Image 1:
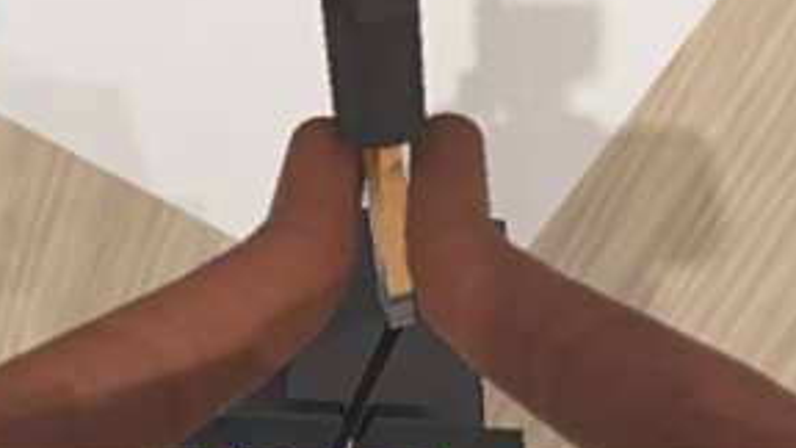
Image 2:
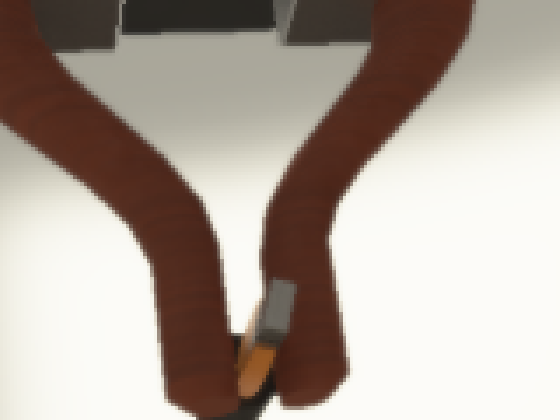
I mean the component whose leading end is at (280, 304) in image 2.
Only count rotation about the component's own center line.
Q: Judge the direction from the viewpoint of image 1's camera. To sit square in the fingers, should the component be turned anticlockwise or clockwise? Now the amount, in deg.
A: Clockwise, 17.6 degrees
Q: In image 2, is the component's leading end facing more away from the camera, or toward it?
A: Toward
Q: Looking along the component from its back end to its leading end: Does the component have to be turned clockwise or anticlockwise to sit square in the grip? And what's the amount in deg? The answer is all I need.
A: Clockwise, 17.6 degrees
